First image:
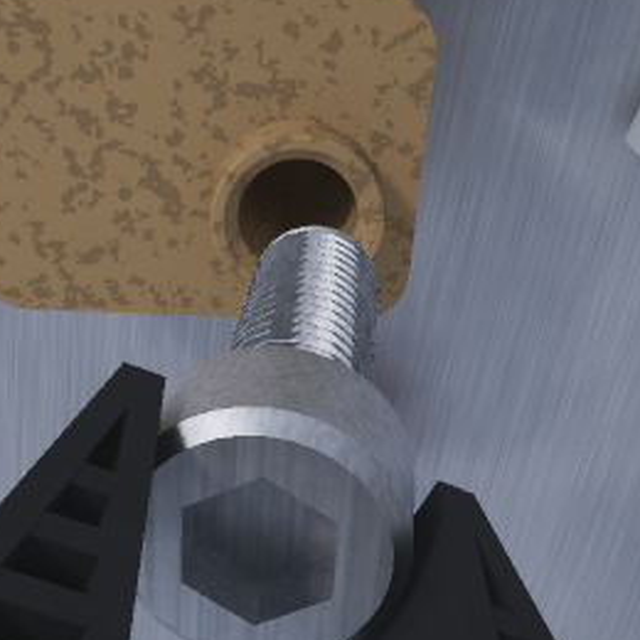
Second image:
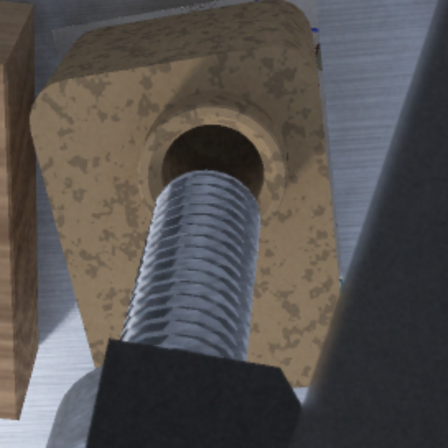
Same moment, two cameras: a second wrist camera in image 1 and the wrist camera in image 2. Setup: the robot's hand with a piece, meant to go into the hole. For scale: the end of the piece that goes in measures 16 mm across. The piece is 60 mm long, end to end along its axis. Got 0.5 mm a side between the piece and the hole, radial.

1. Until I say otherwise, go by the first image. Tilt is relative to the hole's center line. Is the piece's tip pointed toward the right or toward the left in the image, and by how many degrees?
Toward the right, 7°

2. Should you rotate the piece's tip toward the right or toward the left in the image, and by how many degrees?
Toward the left, 7°

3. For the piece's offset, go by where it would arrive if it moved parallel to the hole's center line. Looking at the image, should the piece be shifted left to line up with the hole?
Yes

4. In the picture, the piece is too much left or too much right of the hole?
Too much right

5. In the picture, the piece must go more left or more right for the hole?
More left

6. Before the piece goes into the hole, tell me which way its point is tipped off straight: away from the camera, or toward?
Away

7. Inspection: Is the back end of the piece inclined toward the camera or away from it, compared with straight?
The back end is inclined 5° toward the camera.

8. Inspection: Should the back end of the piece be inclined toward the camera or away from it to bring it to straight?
The back end should be inclined 5° away from the camera.

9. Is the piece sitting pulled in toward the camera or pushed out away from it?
Pushed out away from the camera, 0.9 mm.

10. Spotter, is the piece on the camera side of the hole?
No

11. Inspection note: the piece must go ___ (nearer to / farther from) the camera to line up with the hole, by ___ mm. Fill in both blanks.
Nearer to, 0.9 mm
